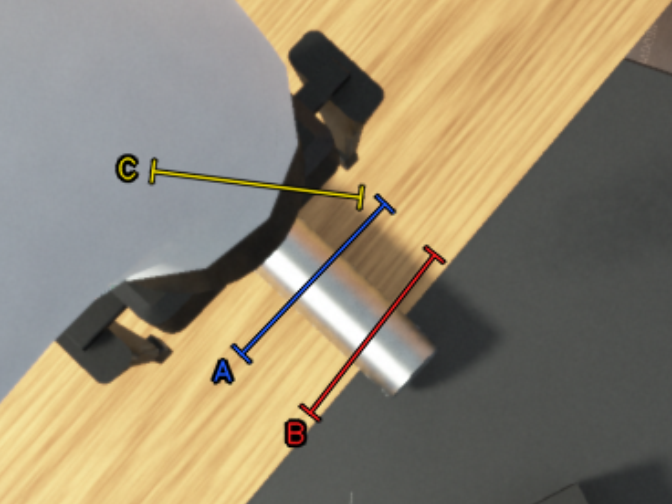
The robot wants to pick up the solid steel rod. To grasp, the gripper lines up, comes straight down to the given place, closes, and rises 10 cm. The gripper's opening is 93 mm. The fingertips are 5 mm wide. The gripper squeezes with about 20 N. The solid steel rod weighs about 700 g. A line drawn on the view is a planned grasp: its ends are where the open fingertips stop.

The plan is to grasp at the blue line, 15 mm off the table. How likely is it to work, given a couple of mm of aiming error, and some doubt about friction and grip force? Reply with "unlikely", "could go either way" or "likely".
likely
